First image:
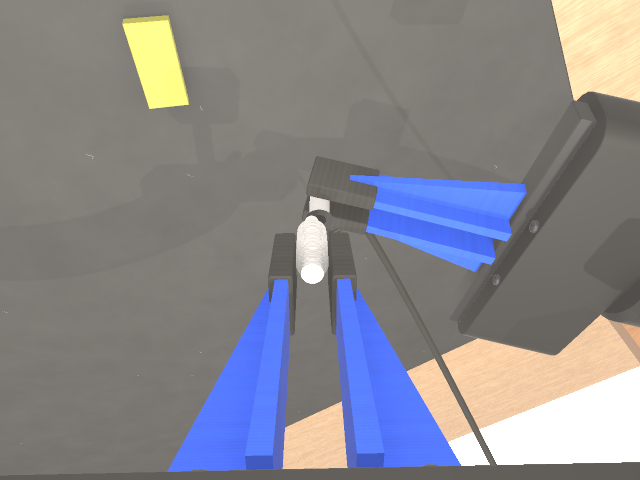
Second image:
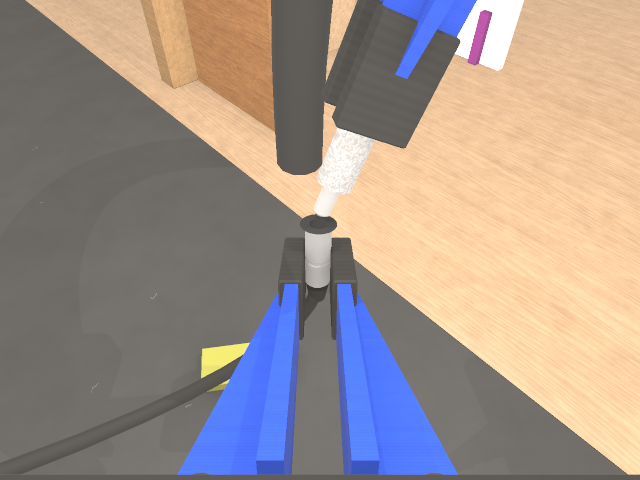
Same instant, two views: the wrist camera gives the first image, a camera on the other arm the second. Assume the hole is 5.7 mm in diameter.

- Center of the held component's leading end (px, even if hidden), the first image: [311, 221]
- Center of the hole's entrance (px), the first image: [319, 219]
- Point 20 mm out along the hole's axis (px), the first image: [318, 256]
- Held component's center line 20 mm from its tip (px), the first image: [311, 243]
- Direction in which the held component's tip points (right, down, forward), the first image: [-0.02, -0.42, 0.91]
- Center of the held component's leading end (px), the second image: [320, 213]
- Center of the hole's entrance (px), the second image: [318, 223]
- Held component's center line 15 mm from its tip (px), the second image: [339, 172]
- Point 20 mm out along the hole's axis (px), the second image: [319, 164]
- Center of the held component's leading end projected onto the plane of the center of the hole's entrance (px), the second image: [320, 218]
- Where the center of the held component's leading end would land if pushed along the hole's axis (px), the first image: [311, 217]
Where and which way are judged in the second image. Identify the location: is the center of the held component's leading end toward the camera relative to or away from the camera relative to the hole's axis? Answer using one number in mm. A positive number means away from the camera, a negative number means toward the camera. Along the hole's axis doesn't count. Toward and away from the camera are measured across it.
3
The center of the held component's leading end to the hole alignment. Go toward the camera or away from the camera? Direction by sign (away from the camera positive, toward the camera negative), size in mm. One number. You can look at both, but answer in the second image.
-3
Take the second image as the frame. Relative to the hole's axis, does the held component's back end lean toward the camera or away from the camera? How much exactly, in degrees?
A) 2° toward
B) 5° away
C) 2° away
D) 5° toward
C
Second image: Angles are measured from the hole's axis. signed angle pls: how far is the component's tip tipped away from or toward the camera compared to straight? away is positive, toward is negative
-2°
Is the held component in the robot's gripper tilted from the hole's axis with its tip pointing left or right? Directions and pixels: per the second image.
Left
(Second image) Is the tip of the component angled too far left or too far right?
Too far left
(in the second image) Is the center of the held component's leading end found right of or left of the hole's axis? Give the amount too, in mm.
1 mm right
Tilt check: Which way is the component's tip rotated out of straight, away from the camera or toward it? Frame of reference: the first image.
The tip is rotated 20° away from the camera.
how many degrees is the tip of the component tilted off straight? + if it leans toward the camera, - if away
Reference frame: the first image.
-20°
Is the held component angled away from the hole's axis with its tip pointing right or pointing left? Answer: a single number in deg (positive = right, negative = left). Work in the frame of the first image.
-1
